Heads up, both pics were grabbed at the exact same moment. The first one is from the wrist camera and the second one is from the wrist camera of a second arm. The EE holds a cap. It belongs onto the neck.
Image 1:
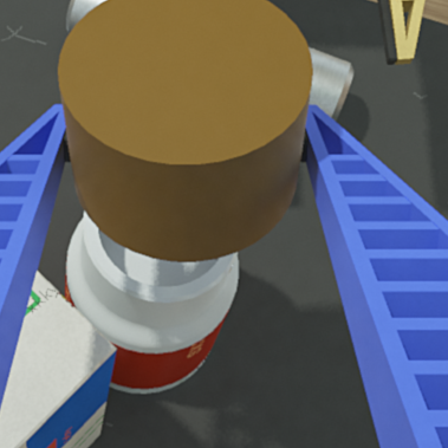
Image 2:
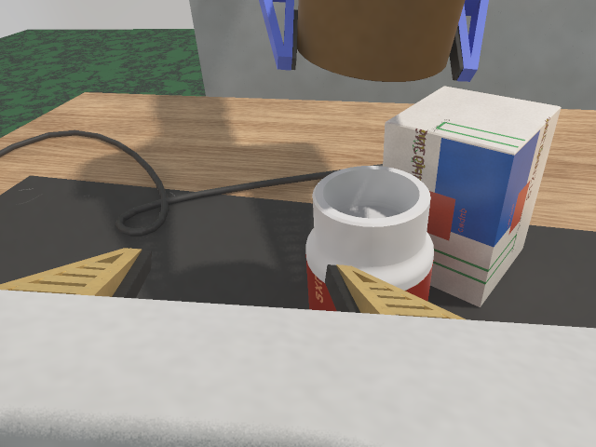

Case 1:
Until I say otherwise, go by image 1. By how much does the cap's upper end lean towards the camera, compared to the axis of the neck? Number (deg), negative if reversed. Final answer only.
-5
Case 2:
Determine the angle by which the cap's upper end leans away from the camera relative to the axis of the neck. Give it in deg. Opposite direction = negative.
5
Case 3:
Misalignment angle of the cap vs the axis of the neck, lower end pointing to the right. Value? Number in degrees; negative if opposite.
9
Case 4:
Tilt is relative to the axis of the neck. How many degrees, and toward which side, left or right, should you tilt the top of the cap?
9 degrees, right
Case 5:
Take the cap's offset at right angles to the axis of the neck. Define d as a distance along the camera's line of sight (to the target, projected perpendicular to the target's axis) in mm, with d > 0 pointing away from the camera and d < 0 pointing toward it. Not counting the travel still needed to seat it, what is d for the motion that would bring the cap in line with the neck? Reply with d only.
8
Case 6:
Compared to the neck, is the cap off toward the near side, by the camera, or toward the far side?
Toward the near side, 8 mm.
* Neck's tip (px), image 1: (162,224)
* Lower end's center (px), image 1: (185,164)
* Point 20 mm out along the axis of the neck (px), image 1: (172,183)
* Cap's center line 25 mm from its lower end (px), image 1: (185,78)
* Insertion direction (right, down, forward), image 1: [-0.13, 0.60, 0.79]
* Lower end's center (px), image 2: (370,50)
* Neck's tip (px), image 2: (370,191)
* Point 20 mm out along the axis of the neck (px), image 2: (372,134)
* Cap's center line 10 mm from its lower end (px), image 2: (377,13)
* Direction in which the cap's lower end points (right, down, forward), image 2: [-0.07, 0.75, 0.65]
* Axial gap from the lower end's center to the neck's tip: 43 mm
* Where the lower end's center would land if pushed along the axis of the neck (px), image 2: (367,179)
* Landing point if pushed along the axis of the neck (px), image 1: (162,257)
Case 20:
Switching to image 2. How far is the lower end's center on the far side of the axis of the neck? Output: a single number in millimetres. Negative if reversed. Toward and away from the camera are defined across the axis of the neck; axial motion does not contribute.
8
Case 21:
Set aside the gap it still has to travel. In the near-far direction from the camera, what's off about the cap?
It's too far from the camera.
